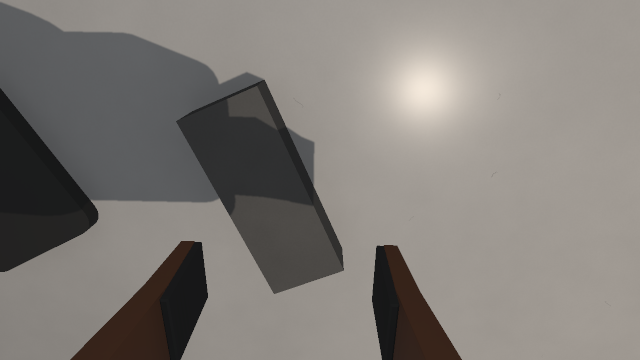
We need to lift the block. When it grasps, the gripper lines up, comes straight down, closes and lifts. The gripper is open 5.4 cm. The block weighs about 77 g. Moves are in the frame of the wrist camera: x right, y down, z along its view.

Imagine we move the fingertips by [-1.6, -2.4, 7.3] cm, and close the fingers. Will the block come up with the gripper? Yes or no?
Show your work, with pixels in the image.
Open fingertips: [218, 189] and [323, 192]
Their height above the table: 0.6 cm
Way in: clear.
The fingers overlap it by 1.5 cm from their tips.
Width at the pads: 5.1 cm
Once gripped, the pads press on it about 10° from head-on.
Weight: about 77 g
Center of mass: [269, 192], 0.1 cm horizontally from the middle of where it's gripped
The pads can hold that.
Answer: Yes
